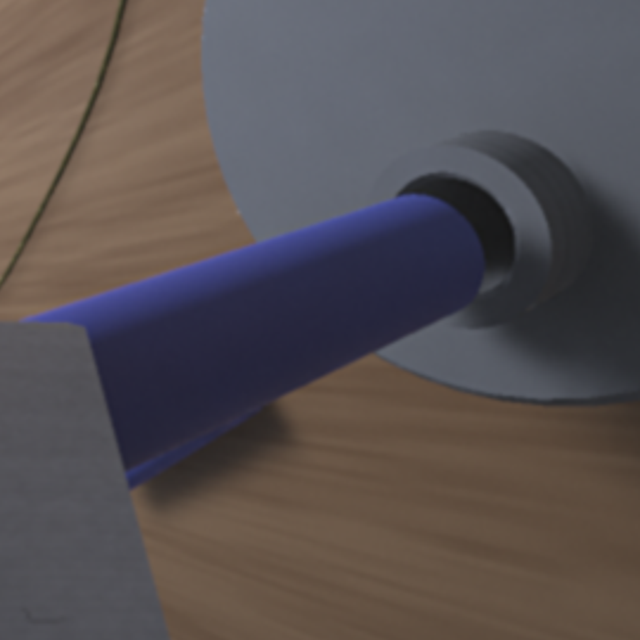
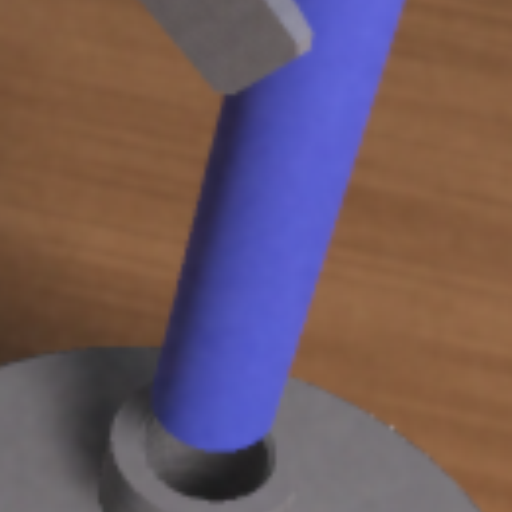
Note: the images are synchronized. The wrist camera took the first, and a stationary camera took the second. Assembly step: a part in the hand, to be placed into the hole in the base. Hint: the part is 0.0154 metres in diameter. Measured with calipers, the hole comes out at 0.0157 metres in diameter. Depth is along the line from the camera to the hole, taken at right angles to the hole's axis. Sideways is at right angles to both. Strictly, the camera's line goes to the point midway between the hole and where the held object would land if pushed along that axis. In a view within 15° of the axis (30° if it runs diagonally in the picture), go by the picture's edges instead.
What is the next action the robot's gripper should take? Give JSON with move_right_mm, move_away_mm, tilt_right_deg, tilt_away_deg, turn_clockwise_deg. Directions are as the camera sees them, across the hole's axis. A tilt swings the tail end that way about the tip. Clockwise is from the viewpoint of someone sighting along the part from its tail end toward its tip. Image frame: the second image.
{"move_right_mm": 0.9, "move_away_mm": -0.4, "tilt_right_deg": 1, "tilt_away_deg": 1, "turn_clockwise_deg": 0}
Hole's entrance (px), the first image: (448, 238)
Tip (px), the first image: (420, 256)
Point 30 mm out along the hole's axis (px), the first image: (294, 304)
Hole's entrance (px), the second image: (207, 447)
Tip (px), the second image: (213, 402)
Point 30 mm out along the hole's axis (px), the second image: (257, 282)
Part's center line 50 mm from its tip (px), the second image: (295, 106)
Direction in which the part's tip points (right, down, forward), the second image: [-0.02, 0.55, 0.84]
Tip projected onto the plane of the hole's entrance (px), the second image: (201, 442)
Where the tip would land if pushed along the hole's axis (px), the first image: (456, 240)
